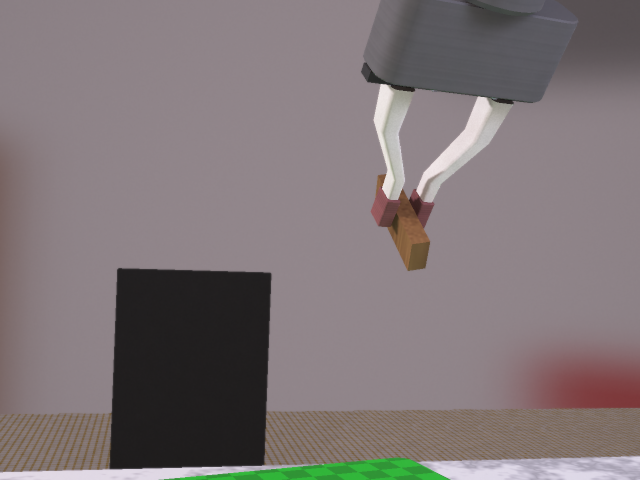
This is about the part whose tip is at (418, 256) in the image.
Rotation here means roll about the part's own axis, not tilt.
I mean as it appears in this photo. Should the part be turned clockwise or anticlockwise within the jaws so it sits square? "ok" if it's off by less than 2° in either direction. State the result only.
Clockwise
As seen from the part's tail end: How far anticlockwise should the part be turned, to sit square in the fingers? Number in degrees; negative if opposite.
+14
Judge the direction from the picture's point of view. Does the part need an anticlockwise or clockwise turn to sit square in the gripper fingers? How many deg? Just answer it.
Clockwise, 14°
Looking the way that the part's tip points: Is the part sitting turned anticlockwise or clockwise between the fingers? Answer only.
Clockwise
